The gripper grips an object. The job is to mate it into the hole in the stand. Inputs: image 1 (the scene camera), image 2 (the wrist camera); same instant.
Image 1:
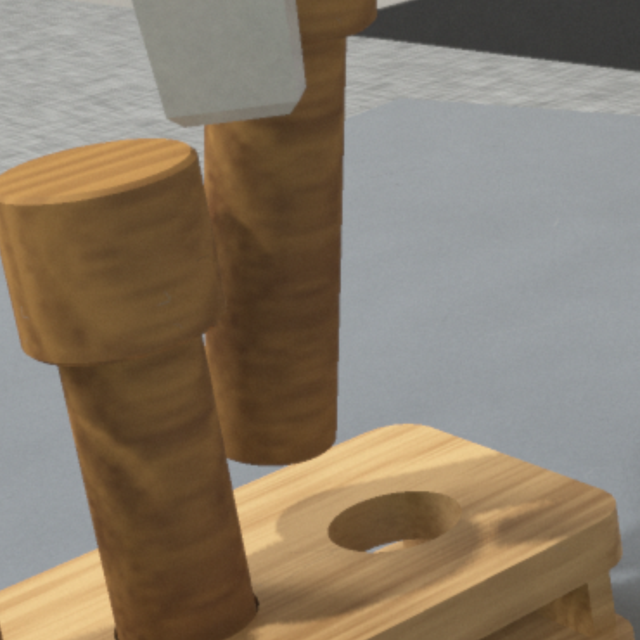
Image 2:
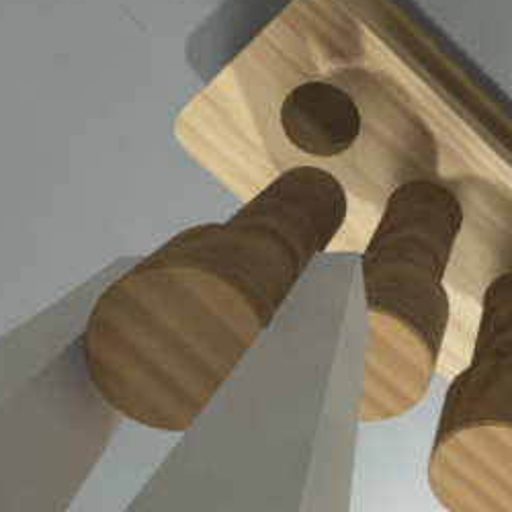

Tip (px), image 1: [271, 433]
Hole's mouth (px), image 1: [394, 520]
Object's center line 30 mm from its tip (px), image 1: [274, 155]
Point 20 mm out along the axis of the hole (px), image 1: [363, 338]
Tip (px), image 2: [306, 204]
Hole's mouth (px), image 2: [320, 119]
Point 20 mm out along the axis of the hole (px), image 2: [282, 166]
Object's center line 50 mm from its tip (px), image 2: [206, 316]
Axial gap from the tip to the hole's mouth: 11 mm
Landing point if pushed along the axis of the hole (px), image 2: [325, 177]
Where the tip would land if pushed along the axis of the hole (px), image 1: [289, 530]
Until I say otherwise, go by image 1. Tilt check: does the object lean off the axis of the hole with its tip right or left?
Left
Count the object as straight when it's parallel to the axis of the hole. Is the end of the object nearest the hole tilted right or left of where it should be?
left
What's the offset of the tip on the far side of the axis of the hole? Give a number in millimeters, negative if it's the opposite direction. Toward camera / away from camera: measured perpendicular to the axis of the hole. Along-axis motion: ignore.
2
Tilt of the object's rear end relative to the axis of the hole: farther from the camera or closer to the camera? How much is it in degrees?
Closer, 7 degrees
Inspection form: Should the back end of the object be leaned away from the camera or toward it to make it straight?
The back end should be leaned 7° away from the camera.
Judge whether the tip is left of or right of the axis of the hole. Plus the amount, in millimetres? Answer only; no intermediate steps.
Left, 11 mm
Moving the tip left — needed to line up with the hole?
No
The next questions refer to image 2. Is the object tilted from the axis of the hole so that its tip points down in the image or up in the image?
Down
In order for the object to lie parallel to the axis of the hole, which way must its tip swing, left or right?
Right
